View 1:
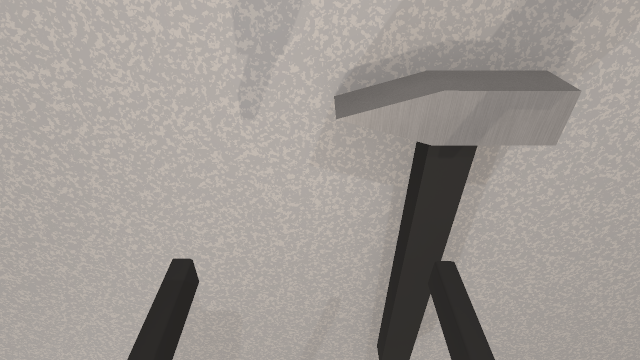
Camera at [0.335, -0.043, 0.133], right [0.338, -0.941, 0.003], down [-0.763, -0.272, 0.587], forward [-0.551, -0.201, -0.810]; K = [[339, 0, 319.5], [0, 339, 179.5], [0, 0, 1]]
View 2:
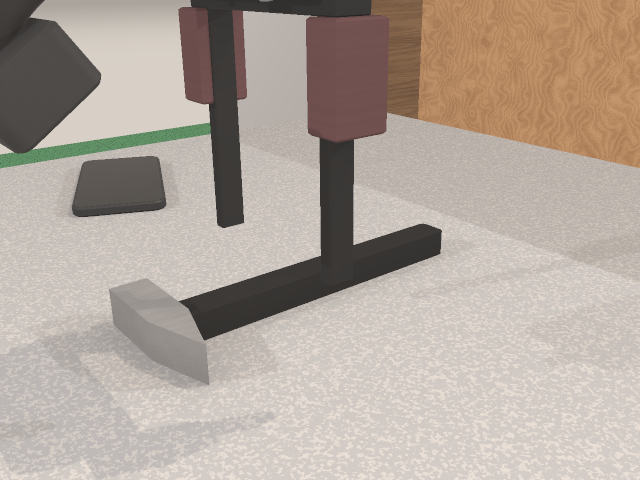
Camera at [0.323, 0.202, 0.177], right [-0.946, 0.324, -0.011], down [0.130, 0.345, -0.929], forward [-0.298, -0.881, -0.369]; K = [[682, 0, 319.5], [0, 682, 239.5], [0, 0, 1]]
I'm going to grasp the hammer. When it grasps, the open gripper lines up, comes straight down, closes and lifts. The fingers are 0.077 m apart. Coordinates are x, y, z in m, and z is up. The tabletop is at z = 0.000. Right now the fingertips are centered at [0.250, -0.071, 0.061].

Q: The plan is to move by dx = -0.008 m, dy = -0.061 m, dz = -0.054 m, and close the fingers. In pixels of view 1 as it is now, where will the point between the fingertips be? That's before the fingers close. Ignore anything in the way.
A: [423, 221]

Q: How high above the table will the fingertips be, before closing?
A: 0.007 m

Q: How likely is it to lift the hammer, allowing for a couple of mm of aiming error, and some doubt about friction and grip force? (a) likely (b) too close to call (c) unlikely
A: a

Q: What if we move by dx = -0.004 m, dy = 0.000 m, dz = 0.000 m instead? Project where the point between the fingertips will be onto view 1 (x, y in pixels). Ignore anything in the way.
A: [310, 279]

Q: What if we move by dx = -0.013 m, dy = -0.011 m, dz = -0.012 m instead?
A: [331, 273]
